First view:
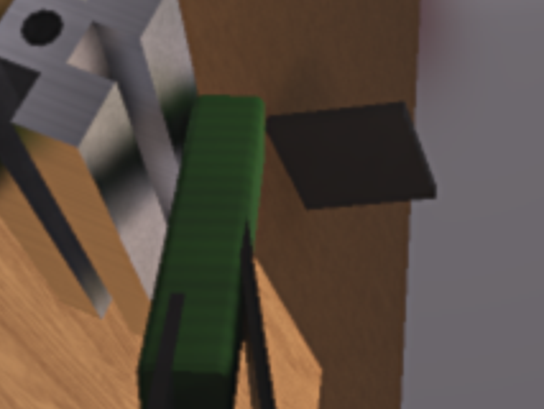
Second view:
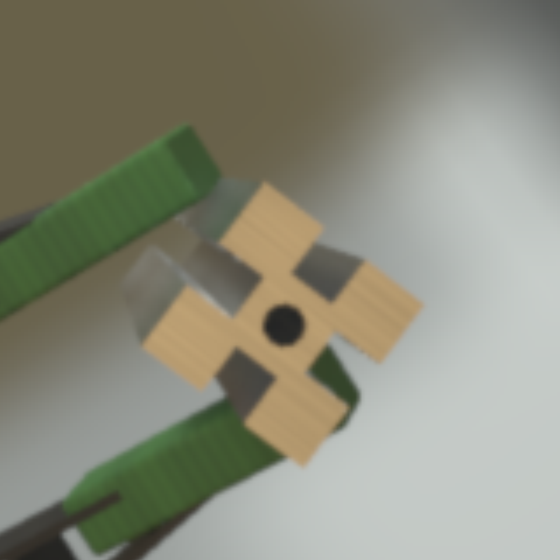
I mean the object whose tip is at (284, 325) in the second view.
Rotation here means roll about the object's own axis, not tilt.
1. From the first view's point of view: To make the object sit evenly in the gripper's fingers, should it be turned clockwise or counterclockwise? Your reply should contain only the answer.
Counterclockwise
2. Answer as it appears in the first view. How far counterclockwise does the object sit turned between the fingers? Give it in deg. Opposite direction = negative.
-20
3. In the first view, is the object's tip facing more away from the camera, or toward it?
Away
